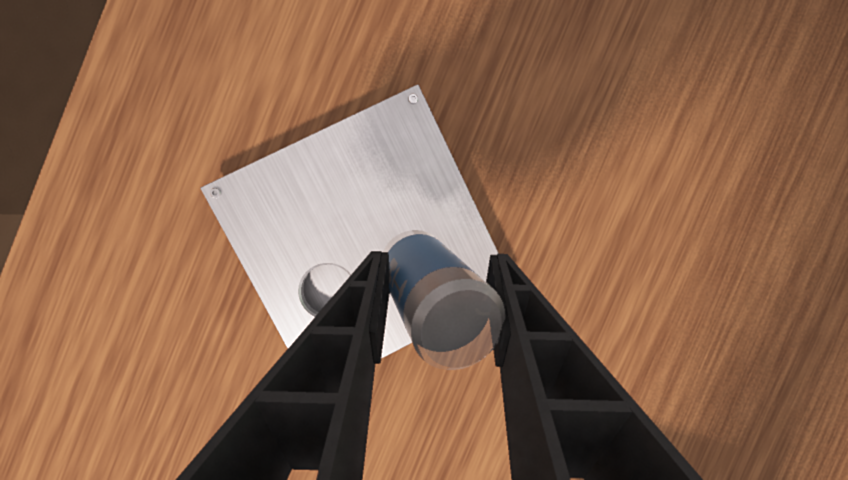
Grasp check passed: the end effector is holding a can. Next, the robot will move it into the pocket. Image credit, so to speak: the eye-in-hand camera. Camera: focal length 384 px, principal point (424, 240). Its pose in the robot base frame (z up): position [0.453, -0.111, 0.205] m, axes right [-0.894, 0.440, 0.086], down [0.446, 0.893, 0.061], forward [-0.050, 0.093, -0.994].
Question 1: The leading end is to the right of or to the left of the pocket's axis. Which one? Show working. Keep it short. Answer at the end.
Leading end at (412, 260), pocket at (327, 291)
Gap along the axis ≈ 45.4 mm
Pushed straight in, it lands at (407, 250)
Its miss has a component of 79.9 px right
Scale that way ≈ 2.08 px/mm
Offset = 79.9 / 2.08 = 38.4 mm
=> Right
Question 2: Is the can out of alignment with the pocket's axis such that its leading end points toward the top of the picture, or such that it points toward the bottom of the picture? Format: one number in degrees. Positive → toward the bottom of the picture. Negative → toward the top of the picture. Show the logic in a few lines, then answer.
Leading end at (412, 260)
50 mm back along its center line: (457, 323)
If it were straight, that would be at (424, 284)
The difference has a component of 40.7 px toward the bottom of the picture
At about 4.05 px/mm, that's 40.7 / 4.05 = 10.0 mm
Its rear end leans asin(10.0 / 50) = 12° that way, so its leading end points toward the top of the picture
=> -12
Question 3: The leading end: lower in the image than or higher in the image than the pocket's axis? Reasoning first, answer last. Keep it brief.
Leading end at (412, 260), pocket at (327, 291)
Gap along the axis ≈ 45.4 mm
Pushed straight in, it lands at (407, 250)
Its miss has a component of 40.3 px toward the top of the picture
Scale that way ≈ 2.05 px/mm
Offset = 40.3 / 2.05 = 19.7 mm
=> Higher
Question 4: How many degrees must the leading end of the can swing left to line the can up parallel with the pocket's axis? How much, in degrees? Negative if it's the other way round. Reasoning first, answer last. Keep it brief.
Leading end at (412, 260)
50 mm back along its center line: (457, 323)
If it were straight, that would be at (424, 284)
The difference has a component of 34.6 px right
At about 4.07 px/mm, that's 34.6 / 4.07 = 8.5 mm
Its rear end leans asin(8.5 / 50) = 10° that way, so its leading end points left
=> -10
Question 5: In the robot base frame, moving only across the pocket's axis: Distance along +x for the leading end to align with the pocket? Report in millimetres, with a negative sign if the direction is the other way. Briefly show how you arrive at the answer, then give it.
Move right ≈ -38.3 mm, along [-0.90, 0.44, 0.00]
Move toward the bottom of the picture ≈ 19.6 mm, along [0.44, 0.90, 0.00]
x: -38.3 × -0.9 + 19.6 × 0.44 = 43.1 mm
=> 43.1
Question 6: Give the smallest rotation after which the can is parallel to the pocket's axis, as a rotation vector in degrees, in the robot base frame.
[15, 4, 0]
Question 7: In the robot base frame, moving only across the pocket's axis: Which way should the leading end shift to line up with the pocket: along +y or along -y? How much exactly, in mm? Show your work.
Move right ≈ -38.3 mm, along [-0.90, 0.44, 0.00]
Move toward the bottom of the picture ≈ 19.6 mm, along [0.44, 0.90, 0.00]
y: -38.3 × 0.44 + 19.6 × 0.9 = 0.8 mm
=> +y, 0.8 mm
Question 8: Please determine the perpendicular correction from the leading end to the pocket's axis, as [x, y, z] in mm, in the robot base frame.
[43.0, 0.7, 0.0]
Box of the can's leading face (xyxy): [385, 234, 438, 286]
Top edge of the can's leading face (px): (413, 234)
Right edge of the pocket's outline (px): (354, 291)
